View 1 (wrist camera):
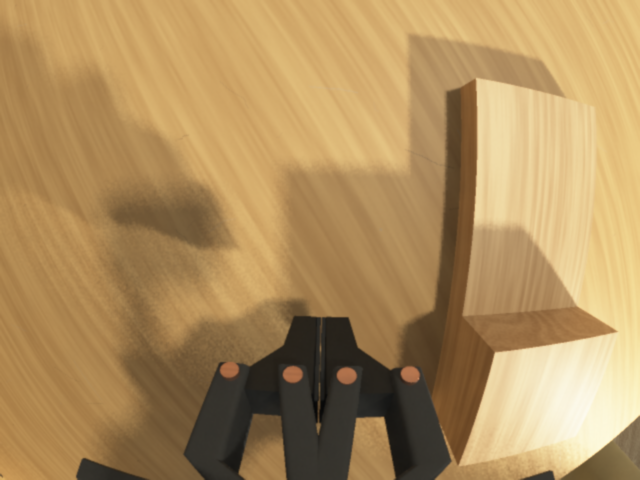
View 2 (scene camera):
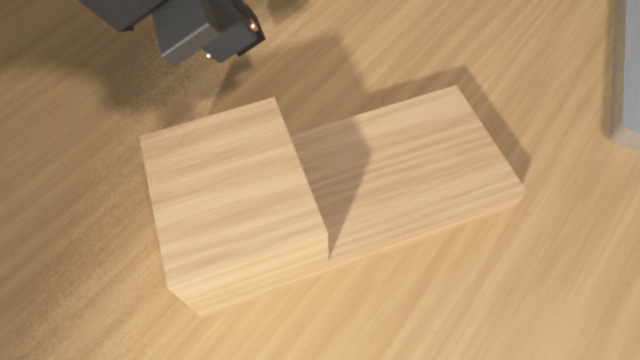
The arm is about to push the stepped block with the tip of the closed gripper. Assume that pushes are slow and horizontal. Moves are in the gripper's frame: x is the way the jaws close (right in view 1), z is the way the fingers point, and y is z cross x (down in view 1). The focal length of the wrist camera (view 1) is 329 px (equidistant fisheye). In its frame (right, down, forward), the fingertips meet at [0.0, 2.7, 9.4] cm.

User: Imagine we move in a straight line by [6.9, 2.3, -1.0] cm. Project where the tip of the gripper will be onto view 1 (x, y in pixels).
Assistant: [508, 385]

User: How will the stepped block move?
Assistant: It slides, and turns counterclockwise by about 35° (seen from above).

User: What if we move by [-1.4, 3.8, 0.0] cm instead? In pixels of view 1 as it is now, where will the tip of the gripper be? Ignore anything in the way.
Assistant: [281, 391]

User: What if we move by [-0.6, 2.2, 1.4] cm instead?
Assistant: [304, 339]

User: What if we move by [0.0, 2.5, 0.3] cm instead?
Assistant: [319, 369]

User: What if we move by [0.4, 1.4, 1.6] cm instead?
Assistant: [331, 322]
